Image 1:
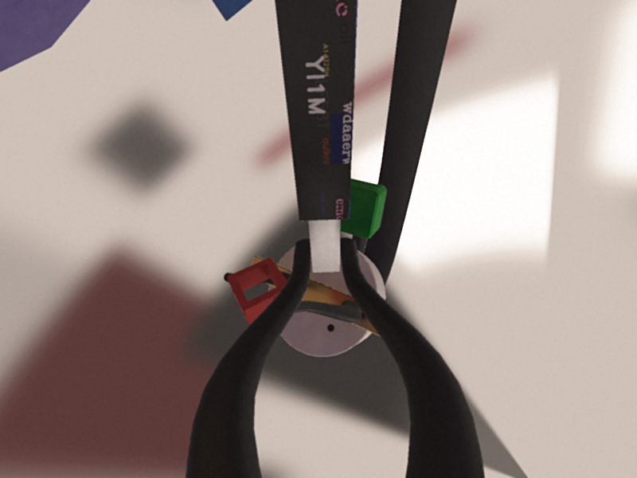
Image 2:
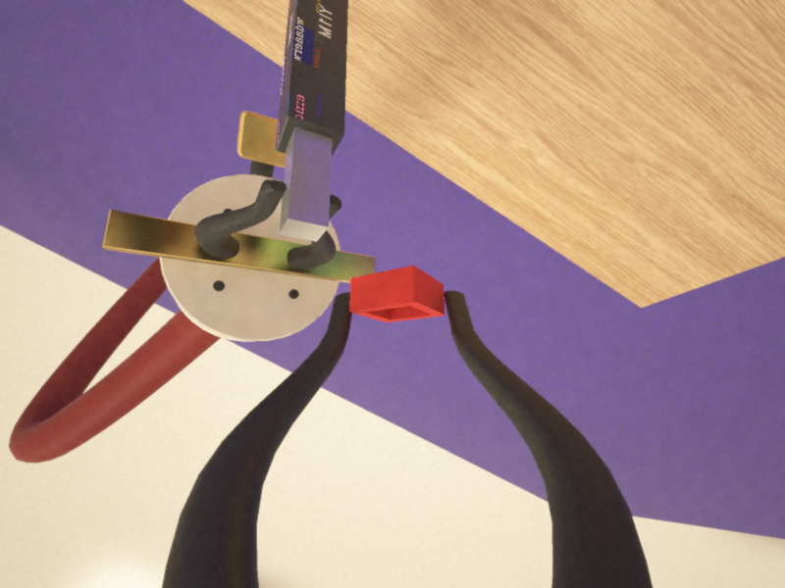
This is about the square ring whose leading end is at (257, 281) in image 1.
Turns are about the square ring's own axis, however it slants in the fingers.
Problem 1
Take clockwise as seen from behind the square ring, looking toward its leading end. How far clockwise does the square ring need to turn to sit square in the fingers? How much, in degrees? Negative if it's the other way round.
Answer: 28

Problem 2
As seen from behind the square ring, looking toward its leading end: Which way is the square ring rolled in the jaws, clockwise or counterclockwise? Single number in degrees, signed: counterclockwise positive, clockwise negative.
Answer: 28

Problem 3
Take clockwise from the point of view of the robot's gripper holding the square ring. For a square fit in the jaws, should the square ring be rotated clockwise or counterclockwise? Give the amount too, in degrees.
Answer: clockwise, 28 degrees
